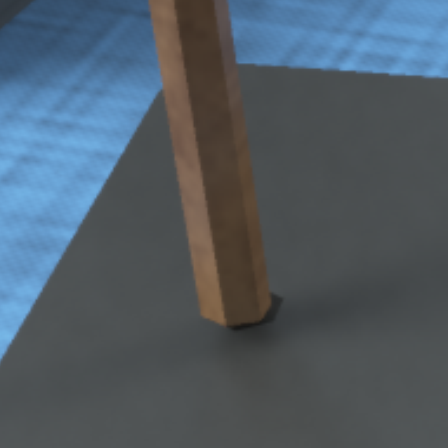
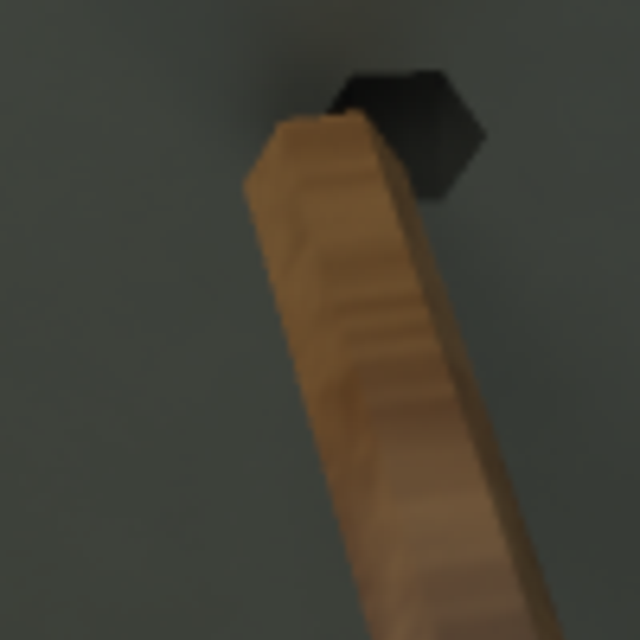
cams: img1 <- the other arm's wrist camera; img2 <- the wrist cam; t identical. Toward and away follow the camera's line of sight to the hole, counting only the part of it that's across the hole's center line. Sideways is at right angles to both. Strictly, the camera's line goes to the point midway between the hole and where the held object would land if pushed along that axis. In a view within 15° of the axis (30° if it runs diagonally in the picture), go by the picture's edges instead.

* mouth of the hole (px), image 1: [246, 307]
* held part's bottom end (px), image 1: [236, 312]
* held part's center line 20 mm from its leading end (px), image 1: [210, 142]
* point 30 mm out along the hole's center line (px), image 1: [190, 70]
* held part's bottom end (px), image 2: [322, 171]
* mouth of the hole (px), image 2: [398, 137]
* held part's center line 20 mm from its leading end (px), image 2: [402, 428]
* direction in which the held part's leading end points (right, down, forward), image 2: [-0.21, -0.63, 0.75]
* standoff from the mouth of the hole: 2.1 mm
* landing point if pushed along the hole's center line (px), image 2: [322, 146]
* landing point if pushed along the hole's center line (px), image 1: [240, 327]

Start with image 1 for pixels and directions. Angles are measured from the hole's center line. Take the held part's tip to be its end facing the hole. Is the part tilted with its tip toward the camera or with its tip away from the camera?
It's tilted 9° with its tip toward the camera.

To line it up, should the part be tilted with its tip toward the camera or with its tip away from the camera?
Tilt it 9° with its tip away from the camera.

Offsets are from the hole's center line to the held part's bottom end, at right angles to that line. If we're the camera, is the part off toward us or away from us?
toward us

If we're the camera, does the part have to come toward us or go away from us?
away from us

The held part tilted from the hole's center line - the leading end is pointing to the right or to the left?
left

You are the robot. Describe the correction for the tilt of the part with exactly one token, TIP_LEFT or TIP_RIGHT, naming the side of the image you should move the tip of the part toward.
TIP_RIGHT

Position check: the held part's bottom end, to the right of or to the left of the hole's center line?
left

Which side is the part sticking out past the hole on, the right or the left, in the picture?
left
